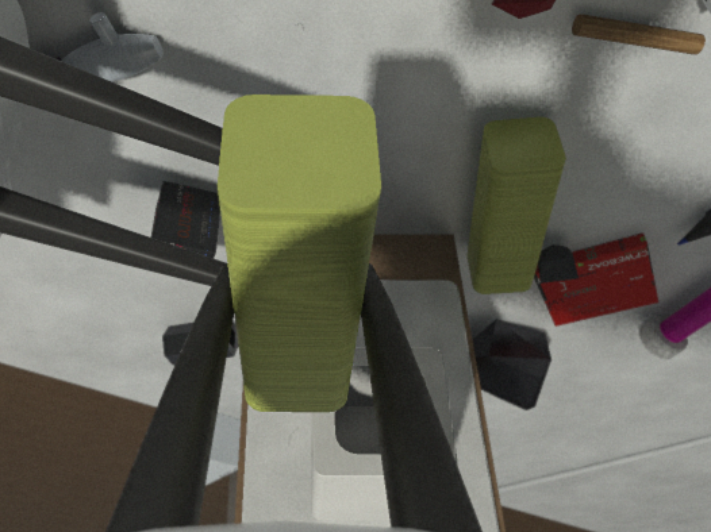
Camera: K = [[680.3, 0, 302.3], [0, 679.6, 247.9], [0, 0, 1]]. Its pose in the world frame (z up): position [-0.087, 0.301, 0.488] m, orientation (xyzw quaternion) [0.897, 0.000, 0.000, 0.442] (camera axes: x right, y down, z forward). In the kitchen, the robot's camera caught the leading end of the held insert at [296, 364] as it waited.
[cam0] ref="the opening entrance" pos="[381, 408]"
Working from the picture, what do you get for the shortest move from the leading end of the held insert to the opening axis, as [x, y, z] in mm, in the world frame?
[24.5, 0.0, -4.7]
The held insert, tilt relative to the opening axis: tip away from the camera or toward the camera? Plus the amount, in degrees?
Away, 1.2°
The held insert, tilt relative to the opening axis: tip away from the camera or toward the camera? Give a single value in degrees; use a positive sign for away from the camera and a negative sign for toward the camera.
1.2
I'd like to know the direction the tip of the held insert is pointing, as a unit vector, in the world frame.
[-0.01, -1.00, -0.02]
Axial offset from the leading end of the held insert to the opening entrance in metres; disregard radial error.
0.0357 m
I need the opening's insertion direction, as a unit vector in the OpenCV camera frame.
[0.00, 0.61, 0.79]
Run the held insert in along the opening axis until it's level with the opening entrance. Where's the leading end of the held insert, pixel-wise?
[297, 423]
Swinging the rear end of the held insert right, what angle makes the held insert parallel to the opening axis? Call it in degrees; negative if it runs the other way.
-1.0
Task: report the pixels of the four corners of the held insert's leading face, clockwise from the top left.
[248, 320], [344, 321], [348, 412], [243, 411]
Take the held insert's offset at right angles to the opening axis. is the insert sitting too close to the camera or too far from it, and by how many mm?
too close to the camera, 7.9 mm
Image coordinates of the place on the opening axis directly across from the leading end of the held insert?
[394, 347]
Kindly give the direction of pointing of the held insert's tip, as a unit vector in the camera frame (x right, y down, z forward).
[-0.01, 0.59, 0.81]
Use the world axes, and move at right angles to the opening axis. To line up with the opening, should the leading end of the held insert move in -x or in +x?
+x
